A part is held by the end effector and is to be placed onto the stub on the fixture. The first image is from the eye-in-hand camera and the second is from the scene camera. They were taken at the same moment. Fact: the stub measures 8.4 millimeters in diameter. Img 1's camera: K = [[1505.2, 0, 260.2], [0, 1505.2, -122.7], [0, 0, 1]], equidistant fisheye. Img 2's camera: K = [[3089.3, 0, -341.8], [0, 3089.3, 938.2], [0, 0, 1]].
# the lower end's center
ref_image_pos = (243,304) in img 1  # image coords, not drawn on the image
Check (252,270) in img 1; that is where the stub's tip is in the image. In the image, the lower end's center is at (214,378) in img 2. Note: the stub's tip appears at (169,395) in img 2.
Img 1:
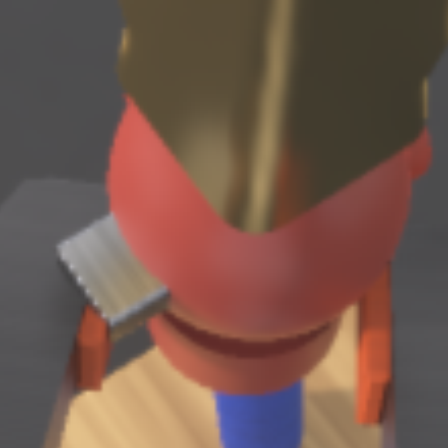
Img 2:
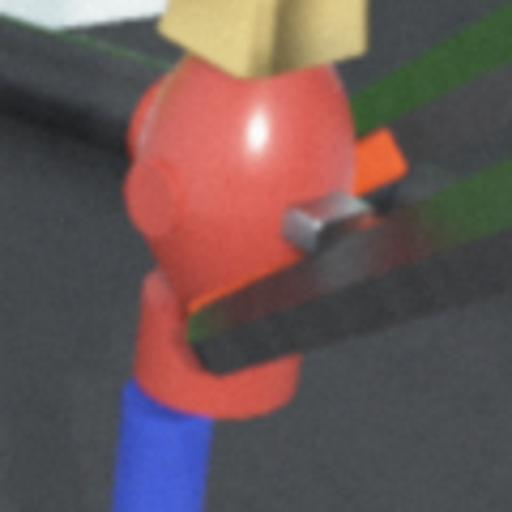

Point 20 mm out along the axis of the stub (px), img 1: (245,145)
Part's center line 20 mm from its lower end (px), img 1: (258,189)
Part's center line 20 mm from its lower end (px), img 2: (243,175)
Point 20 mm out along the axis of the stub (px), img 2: (190,202)
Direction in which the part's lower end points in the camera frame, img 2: [-0.01, 0.77, 0.64]
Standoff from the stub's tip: 2.3 mm
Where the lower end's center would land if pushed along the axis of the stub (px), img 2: (211,400)
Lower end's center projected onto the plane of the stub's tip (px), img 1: (244,316)
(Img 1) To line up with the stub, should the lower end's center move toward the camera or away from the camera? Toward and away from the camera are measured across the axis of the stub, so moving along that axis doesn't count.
Away
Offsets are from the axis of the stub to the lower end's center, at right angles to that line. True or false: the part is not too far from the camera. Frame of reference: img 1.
True
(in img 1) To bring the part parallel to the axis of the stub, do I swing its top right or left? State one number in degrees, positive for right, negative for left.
-4
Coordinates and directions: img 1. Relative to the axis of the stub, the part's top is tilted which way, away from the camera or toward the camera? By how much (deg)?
Toward, 2°
